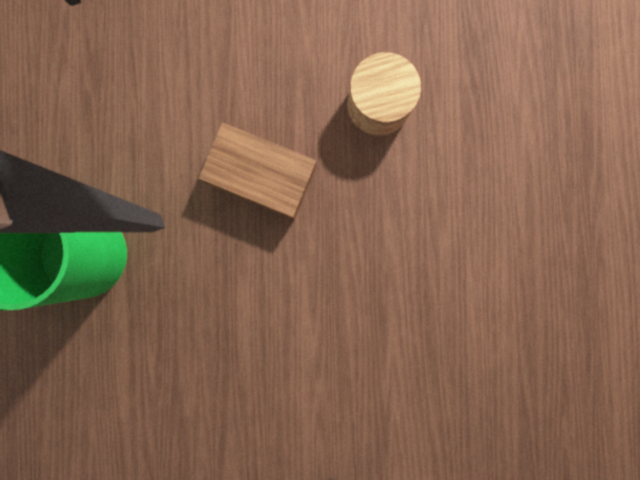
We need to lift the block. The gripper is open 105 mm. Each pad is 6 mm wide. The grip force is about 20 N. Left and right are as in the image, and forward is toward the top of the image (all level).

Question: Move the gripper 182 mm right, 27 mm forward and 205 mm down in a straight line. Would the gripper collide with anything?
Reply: Yes.
